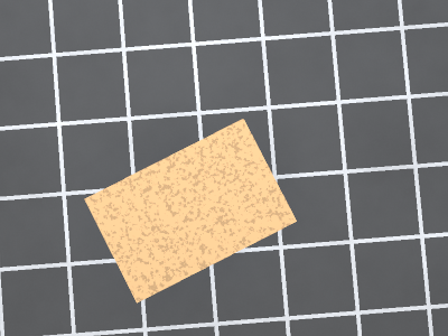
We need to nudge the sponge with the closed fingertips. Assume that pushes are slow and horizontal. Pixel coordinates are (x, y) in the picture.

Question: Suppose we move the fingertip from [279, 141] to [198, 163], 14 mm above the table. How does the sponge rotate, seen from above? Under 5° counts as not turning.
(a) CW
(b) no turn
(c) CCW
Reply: c
